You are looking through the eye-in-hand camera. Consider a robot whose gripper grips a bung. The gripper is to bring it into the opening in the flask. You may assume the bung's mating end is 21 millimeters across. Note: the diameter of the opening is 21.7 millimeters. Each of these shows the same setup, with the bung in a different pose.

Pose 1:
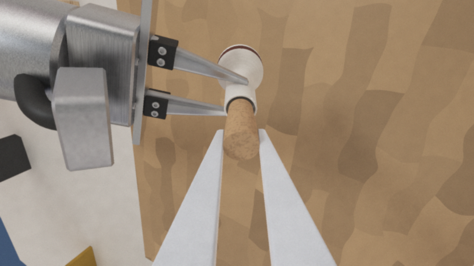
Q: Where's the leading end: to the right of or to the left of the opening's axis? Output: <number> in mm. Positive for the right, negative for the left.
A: 0.0
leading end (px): (240, 109)
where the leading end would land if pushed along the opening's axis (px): (240, 109)
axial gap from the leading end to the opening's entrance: 0.2 mm

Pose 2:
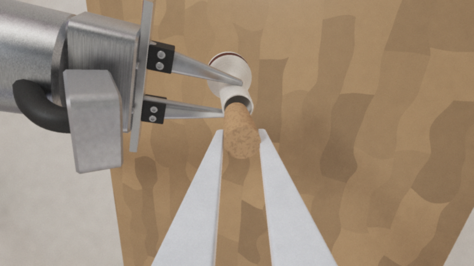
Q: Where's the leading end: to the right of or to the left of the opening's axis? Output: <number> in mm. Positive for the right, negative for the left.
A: -2.3
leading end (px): (236, 113)
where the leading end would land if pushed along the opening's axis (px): (235, 108)
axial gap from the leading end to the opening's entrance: 7.9 mm

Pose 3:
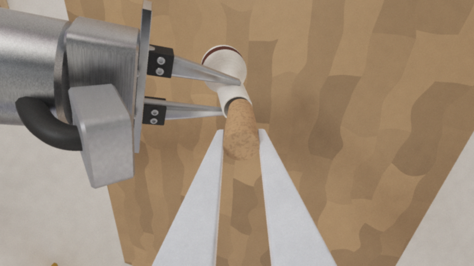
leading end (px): (240, 109)
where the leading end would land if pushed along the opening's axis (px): (237, 100)
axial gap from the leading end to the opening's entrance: 13.0 mm

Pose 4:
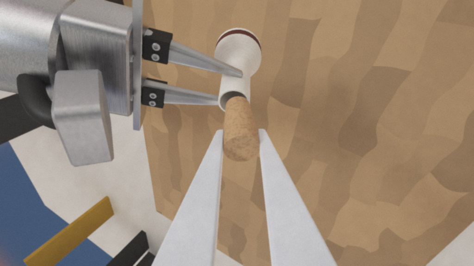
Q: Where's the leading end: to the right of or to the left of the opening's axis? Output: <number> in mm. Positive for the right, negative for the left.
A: +3.0
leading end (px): (237, 106)
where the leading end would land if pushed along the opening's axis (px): (238, 99)
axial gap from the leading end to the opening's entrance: 8.4 mm

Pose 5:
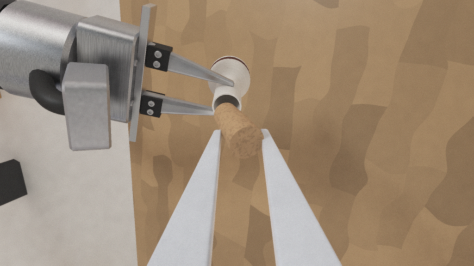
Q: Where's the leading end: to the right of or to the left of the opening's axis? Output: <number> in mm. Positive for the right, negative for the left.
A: -0.5
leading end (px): (225, 113)
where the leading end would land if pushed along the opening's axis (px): (226, 101)
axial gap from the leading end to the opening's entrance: 23.4 mm

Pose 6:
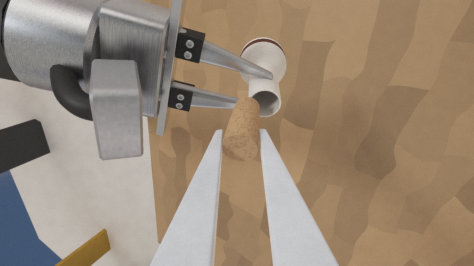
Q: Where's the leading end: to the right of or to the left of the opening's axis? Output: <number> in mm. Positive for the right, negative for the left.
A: -12.6
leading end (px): (247, 107)
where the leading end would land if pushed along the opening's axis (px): (247, 104)
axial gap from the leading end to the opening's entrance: 4.1 mm

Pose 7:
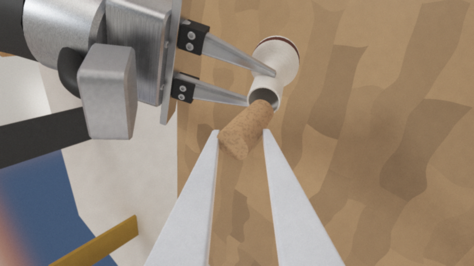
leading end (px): (262, 110)
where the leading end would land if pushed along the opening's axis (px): (262, 108)
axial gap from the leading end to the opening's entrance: 2.6 mm

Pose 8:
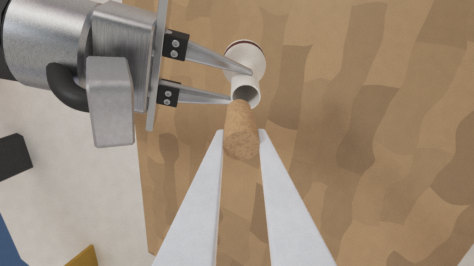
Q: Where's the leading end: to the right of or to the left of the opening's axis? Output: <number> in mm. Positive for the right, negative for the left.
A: -5.5
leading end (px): (239, 109)
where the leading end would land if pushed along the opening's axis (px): (238, 96)
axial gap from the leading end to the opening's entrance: 22.0 mm
